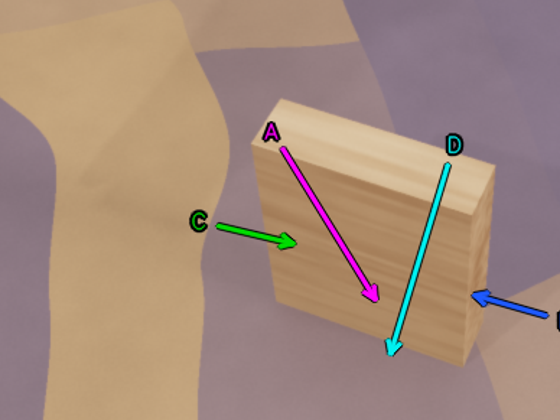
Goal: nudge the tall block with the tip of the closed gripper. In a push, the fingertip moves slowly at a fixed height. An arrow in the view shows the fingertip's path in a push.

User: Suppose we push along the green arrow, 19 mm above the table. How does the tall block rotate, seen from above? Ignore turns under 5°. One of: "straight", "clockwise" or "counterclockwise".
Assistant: straight
